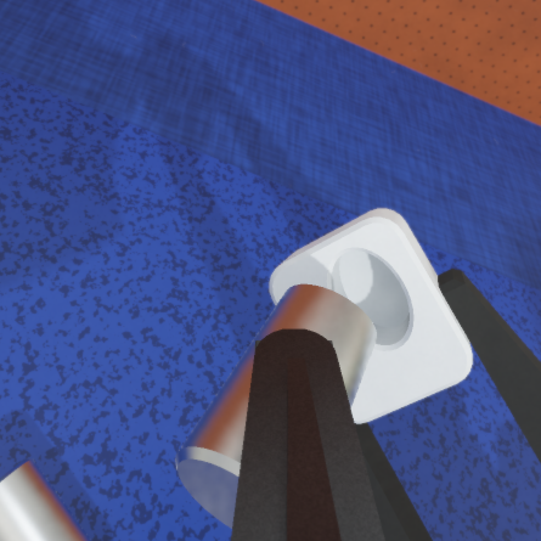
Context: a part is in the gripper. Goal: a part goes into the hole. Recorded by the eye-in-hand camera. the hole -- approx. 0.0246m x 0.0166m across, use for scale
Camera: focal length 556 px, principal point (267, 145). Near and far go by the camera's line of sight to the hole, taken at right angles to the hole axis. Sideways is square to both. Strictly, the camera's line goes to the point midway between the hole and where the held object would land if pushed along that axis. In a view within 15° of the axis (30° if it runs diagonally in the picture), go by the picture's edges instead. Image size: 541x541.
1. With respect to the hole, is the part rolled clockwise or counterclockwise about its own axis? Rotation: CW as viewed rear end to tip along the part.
counterclockwise
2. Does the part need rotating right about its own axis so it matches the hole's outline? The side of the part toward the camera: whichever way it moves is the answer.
yes
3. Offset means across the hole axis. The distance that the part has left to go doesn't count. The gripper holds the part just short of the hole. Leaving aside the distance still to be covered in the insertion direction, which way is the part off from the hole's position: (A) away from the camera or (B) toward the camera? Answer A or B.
A
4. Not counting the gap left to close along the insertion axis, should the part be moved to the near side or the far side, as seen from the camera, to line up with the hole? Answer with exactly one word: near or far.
near
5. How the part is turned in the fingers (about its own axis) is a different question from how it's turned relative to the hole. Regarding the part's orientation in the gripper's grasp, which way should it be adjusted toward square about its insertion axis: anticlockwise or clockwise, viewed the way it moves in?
Anticlockwise
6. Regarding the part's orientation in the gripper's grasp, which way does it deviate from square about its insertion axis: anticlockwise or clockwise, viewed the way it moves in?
Clockwise
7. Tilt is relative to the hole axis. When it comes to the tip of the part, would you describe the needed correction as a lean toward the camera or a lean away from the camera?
Away
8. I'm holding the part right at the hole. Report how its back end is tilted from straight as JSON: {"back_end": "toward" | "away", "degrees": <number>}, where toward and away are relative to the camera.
{"back_end": "away", "degrees": 21}
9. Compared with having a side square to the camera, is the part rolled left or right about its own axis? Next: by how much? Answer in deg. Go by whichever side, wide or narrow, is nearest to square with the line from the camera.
3 deg left
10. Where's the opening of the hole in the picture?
(369, 298)
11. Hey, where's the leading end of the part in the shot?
(330, 314)
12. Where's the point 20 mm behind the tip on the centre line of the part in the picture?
(299, 374)
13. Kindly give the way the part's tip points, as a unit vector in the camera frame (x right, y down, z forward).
[0.41, -0.34, 0.85]
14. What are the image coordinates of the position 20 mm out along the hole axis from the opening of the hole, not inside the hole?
(359, 326)
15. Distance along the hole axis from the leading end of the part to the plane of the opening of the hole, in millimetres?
10 mm
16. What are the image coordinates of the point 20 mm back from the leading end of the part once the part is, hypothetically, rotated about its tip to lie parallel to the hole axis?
(313, 346)
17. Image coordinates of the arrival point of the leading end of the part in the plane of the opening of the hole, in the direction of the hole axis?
(337, 301)
